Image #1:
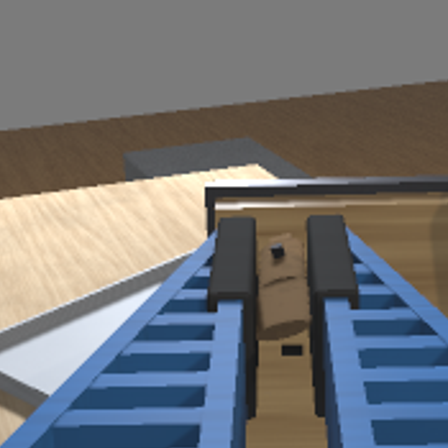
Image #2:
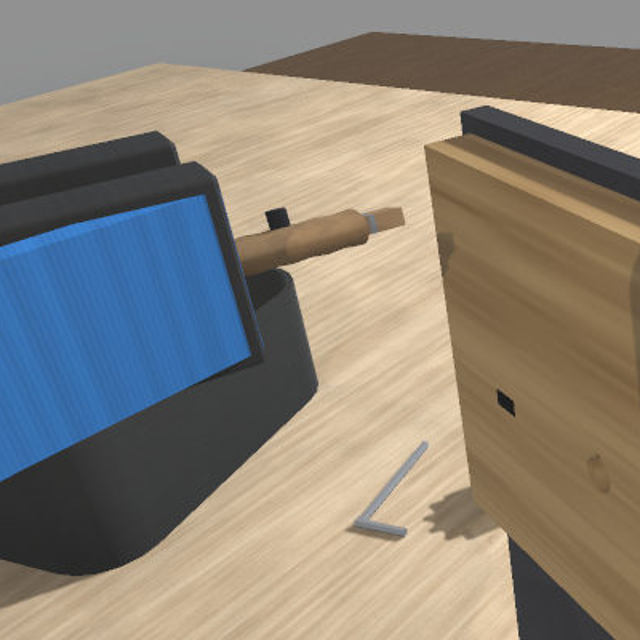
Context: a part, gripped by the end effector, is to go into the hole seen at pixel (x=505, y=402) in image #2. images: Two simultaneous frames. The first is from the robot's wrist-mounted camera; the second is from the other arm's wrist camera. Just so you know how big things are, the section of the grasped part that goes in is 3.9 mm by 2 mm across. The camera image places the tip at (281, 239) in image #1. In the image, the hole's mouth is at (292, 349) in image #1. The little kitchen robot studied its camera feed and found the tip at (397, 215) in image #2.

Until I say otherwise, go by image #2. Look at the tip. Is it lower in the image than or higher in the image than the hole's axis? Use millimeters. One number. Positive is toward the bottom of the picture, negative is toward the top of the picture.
-25.7
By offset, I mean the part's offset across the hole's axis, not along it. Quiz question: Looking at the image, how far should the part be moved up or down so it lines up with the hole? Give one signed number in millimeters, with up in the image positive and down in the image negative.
-25.7 mm
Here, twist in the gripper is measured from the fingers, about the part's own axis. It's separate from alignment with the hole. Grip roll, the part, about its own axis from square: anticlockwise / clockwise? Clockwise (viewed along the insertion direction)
Anticlockwise
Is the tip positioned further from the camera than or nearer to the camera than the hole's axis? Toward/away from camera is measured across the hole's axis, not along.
Nearer
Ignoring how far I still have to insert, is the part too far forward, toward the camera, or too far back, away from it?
It's too far forward.
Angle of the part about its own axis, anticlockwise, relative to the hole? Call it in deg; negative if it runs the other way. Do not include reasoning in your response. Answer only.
15
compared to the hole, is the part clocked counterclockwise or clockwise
counterclockwise
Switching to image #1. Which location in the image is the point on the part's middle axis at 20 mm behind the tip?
(282, 280)
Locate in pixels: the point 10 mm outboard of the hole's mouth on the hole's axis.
(293, 372)
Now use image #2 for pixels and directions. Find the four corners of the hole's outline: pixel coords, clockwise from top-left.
(496, 388), (513, 401), (514, 416), (498, 403)
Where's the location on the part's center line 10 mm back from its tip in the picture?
(314, 237)
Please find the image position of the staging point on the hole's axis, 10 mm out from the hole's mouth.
(440, 428)
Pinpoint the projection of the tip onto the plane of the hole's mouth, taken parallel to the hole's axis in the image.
(477, 193)
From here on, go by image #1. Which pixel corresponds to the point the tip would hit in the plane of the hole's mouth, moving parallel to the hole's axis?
(281, 221)
